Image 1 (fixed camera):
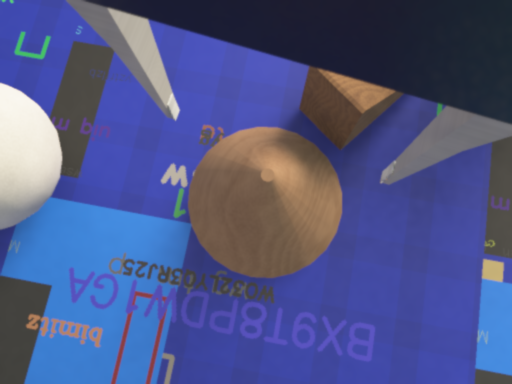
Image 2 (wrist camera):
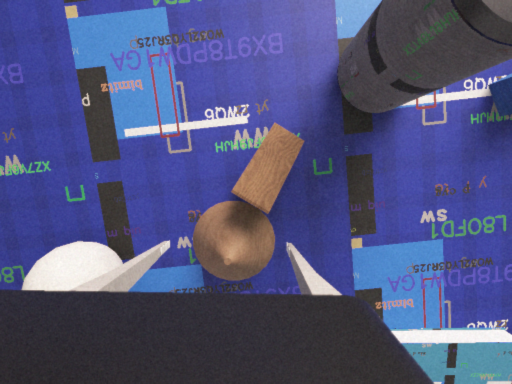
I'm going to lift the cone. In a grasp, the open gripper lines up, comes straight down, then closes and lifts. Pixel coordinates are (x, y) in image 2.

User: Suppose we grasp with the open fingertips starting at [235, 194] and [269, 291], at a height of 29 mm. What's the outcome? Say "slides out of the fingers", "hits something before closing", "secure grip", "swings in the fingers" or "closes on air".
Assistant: hits something before closing
